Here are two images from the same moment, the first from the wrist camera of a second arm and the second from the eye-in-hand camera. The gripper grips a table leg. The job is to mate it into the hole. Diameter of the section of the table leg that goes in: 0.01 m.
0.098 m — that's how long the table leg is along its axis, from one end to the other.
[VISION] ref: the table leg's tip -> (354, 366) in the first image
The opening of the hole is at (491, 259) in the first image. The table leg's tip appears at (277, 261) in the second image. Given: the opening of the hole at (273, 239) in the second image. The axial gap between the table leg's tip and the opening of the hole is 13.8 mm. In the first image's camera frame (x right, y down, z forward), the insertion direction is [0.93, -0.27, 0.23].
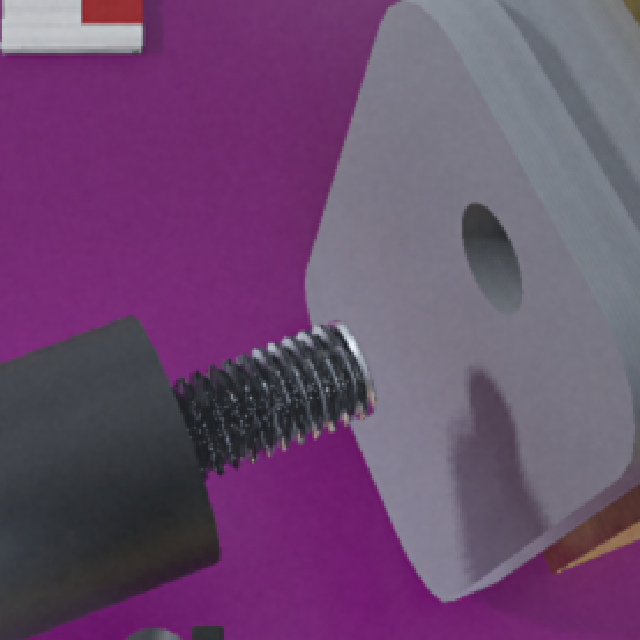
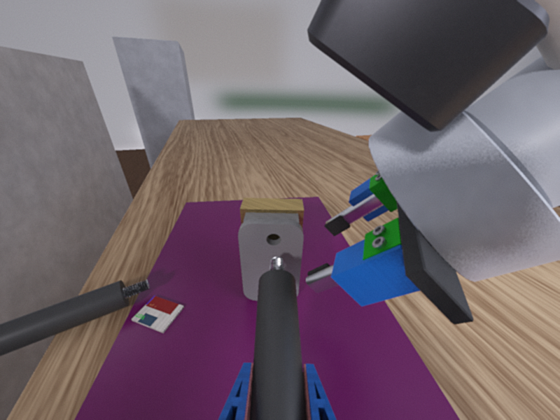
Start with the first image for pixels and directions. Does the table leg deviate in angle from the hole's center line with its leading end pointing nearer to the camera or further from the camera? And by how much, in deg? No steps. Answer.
0°
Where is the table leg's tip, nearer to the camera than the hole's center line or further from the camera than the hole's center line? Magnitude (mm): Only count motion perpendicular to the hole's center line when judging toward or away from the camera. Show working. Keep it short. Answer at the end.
The first image: leading end at (354, 366), hole at (491, 259)
The second image: leading end at (277, 261), hole at (273, 239)
Let g be the gap along the axis, d the offset away from the first image's camera, and s the offset downward in the first image
s ≈ 5.3 mm
In the first image it looks 15.6 mm out along the axis: 0.92 g + 0.4 d - 0.01 s = 15.6
In the second image it looks 15.3 mm out along the axis: 0.62 g + 0.76 d + 0.19 s = 15.3
Solving: g = 13.7 mm, d = 7.6 mm
=> further, 7.6 mm
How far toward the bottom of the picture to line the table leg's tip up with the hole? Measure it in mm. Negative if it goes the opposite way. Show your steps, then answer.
Leading end at (354, 366), hole at (491, 259)
Gap along the axis ≈ 13.8 mm
Pushed straight in, it lands at (481, 322)
Its miss has a component of 56.4 px toward the bottom of the picture
Scale that way ≈ 10.67 px/mm
Offset = 56.4 / 10.67 = 5.3 mm
=> -5.3
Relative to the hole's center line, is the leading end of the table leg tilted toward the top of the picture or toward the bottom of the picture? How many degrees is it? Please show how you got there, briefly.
Leading end at (354, 366)
30 mm back along its center line: (53, 482)
If it were straight, that would be at (50, 472)
The difference has a component of 9.7 px toward the bottom of the picture
At about 11.44 px/mm, that's 9.7 / 11.44 = 0.8 mm
Its rear end leans asin(0.8 / 30) = 2° that way, so its leading end points toward the top of the picture
=> up, 2°
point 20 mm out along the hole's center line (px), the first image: (293, 325)
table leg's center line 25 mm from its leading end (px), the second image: (277, 291)
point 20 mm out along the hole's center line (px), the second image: (272, 258)
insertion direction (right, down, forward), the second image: [0.01, -0.50, 0.86]
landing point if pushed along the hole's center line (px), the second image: (277, 248)
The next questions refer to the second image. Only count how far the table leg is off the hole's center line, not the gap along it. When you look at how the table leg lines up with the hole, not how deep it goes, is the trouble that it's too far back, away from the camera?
Yes
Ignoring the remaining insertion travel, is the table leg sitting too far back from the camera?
Yes.
